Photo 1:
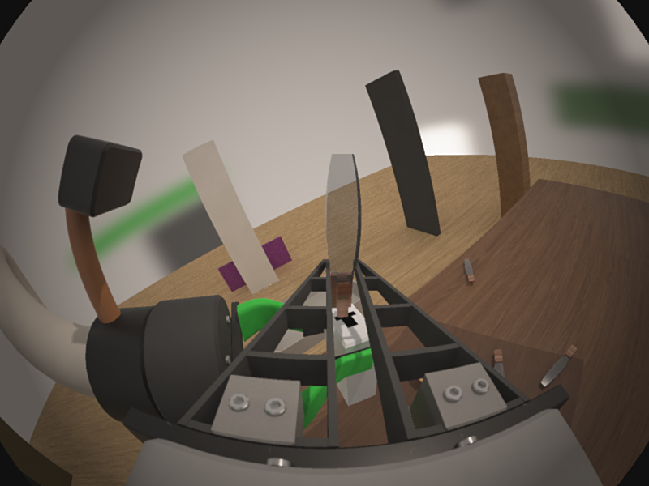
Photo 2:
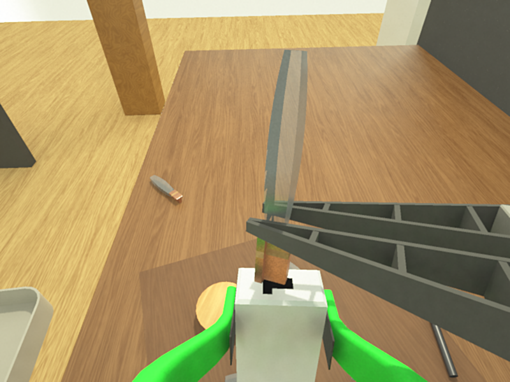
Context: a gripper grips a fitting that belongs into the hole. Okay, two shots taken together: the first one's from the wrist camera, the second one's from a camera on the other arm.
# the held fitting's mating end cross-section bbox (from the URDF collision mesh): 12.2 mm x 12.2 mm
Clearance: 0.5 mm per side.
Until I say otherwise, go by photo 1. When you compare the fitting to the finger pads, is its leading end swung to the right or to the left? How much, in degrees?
Right, 1°
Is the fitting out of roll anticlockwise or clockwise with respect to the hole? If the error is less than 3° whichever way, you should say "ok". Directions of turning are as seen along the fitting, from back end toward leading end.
Clockwise
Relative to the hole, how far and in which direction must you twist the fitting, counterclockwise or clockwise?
Twist it 17° counterclockwise.
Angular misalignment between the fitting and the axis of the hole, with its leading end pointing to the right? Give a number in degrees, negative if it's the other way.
-4
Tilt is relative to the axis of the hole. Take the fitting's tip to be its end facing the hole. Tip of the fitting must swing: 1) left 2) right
2
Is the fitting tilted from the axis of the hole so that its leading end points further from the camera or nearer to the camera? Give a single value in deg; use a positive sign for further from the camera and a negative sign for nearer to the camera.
1
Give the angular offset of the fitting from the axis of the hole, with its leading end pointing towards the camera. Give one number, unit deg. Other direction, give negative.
-1
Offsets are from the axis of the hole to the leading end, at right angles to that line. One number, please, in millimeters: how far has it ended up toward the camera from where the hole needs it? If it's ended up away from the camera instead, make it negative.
-1 mm
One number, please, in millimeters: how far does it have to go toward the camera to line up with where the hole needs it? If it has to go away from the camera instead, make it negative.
+1 mm
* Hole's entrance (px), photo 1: (348, 319)
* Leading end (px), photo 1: (341, 310)
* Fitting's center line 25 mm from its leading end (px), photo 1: (342, 273)
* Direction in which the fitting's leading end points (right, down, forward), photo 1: [0.02, 0.93, 0.37]
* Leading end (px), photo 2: (272, 276)
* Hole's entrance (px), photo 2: (277, 283)
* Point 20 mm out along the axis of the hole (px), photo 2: (280, 246)
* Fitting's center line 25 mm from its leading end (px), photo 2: (277, 225)
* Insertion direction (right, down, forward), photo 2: [-0.01, 0.88, 0.47]
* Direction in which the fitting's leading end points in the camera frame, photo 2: [-0.06, 0.91, 0.42]
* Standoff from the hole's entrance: 6 mm
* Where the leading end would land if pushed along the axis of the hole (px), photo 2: (271, 287)
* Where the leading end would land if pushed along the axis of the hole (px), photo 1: (342, 318)
